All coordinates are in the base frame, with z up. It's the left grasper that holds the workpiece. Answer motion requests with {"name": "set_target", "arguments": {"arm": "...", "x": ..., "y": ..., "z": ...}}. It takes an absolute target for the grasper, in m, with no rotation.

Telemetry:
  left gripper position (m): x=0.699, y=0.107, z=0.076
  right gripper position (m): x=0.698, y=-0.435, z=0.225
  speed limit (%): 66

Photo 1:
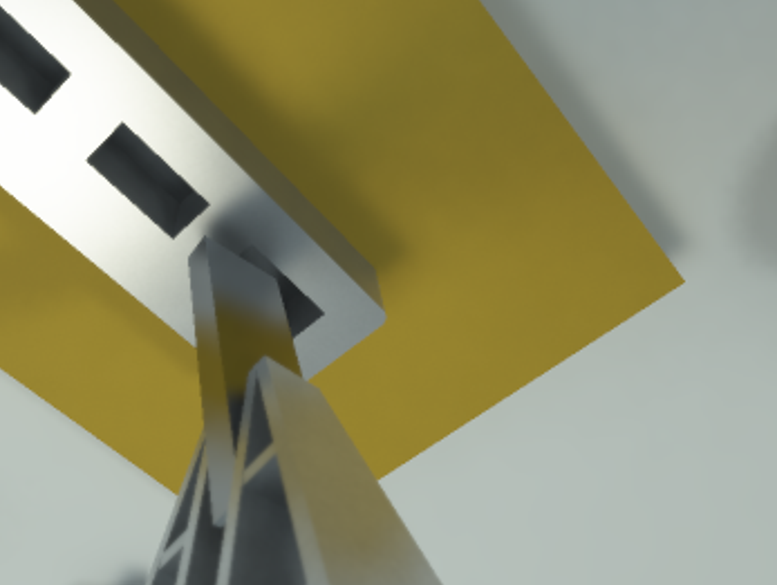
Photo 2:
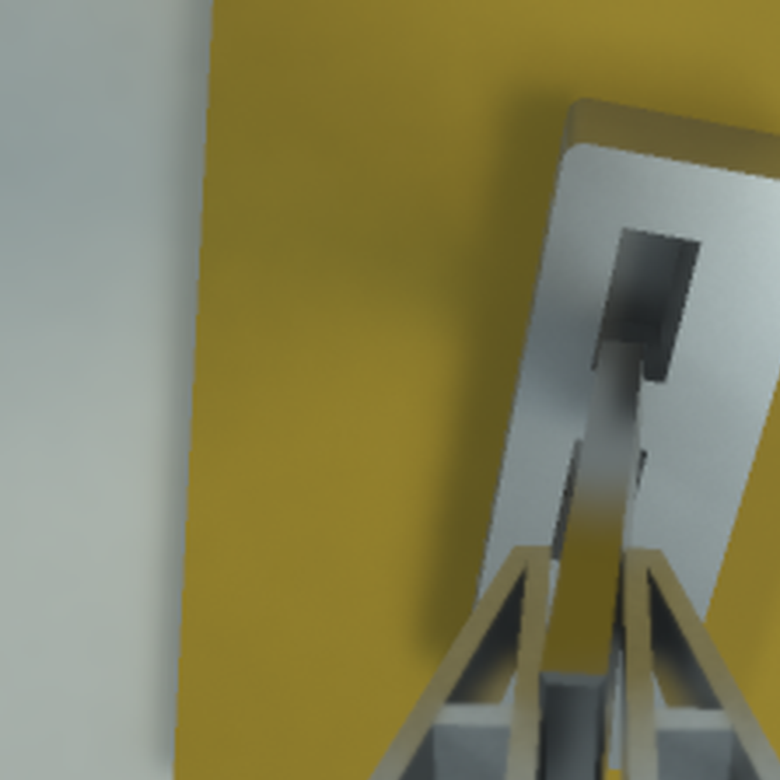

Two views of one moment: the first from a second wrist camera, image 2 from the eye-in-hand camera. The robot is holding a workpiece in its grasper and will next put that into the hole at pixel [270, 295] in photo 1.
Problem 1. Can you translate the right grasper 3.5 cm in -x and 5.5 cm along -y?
{"name": "set_target", "arguments": {"arm": "right", "x": 0.663, "y": -0.490, "z": 0.225}}
